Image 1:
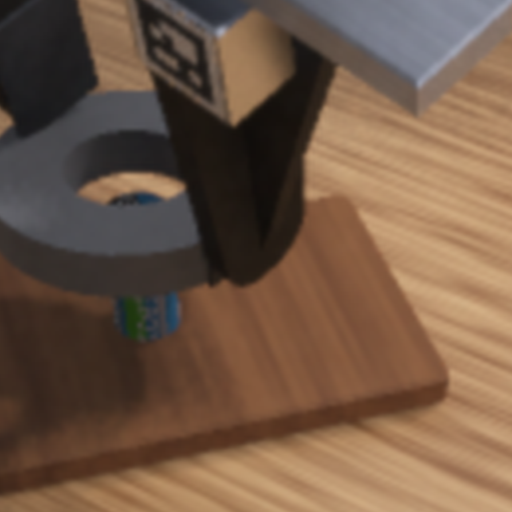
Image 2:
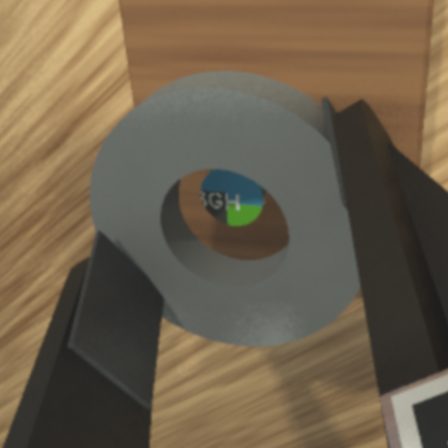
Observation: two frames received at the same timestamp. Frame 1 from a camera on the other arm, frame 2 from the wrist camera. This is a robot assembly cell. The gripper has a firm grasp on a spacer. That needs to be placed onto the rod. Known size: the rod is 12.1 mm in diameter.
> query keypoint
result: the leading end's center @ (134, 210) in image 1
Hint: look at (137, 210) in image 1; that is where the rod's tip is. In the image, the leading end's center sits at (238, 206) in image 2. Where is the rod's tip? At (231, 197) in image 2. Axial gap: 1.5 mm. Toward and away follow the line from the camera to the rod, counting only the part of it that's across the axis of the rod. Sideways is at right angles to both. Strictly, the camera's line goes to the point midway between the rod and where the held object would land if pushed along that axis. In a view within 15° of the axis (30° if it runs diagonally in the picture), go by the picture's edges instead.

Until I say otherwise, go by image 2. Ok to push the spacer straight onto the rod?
Yes. It's lined up and straight, so slide it straight on.

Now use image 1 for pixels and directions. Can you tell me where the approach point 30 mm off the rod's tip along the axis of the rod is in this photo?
(123, 60)

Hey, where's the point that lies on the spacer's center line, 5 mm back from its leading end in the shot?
(131, 186)

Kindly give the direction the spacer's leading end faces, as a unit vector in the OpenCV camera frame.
[-0.06, 0.71, 0.70]

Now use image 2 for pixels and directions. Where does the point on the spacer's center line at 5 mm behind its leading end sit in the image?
(230, 219)

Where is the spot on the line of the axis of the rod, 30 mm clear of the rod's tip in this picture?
(172, 287)

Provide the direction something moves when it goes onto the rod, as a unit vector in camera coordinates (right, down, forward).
[0.29, -0.51, 0.81]

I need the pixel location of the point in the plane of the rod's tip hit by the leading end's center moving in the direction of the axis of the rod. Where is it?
(240, 202)

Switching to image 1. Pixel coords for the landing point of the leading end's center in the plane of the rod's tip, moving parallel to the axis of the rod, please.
(134, 217)
